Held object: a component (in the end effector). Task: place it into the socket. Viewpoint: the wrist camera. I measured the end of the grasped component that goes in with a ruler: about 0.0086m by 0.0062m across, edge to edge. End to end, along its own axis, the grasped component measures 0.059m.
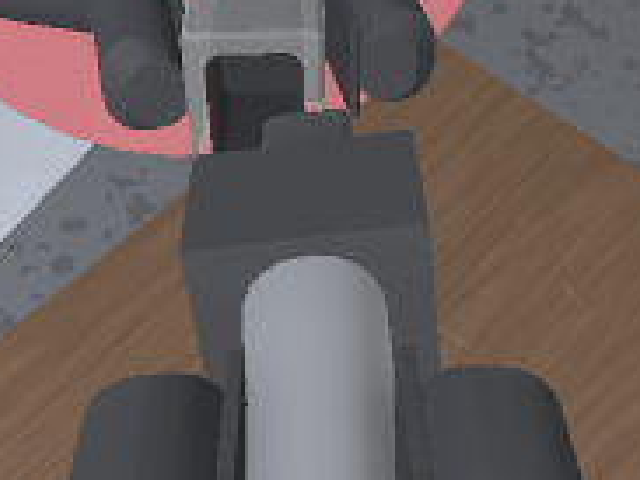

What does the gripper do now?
Tilt the component's rear end 8 degrees away from the camera, pivoting on its tip. Turn it 6 degrees clockwise, as seen from its rear end. Shift the component 4.3 mm left. Then slide it straight in.
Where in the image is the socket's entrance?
[256, 113]
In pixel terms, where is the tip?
[314, 166]
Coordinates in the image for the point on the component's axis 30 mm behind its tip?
[321, 409]
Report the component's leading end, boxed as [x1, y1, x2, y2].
[264, 107, 361, 222]
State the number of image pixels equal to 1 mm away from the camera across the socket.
11.8
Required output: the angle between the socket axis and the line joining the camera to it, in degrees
30 degrees
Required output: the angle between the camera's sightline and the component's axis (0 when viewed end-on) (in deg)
24 degrees
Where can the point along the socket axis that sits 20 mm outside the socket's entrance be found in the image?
[247, 273]
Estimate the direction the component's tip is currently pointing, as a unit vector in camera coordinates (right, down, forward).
[-0.02, -0.60, 0.80]
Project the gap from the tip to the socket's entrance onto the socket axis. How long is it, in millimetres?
7.1 mm
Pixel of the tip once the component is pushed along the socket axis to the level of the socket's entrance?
[313, 116]
